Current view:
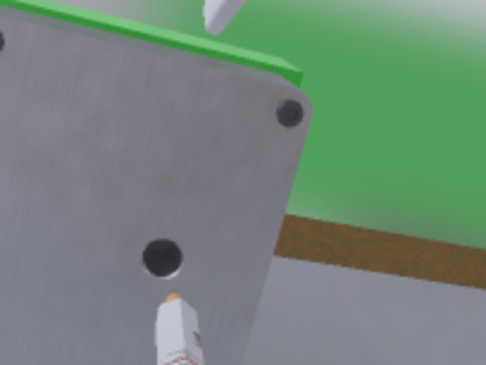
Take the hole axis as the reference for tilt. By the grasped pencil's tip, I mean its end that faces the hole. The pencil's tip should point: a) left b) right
a

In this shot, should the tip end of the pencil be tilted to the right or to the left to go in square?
It should be tilted to the left.

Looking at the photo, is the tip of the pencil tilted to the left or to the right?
To the right.
